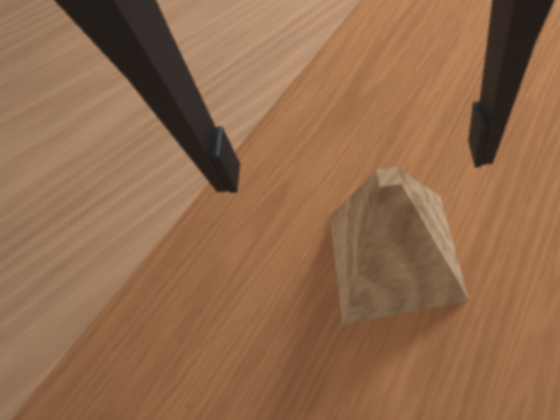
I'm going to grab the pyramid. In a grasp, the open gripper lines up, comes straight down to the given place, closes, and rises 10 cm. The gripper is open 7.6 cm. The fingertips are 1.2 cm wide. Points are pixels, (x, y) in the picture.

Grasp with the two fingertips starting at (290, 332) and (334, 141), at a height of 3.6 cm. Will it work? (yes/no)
no
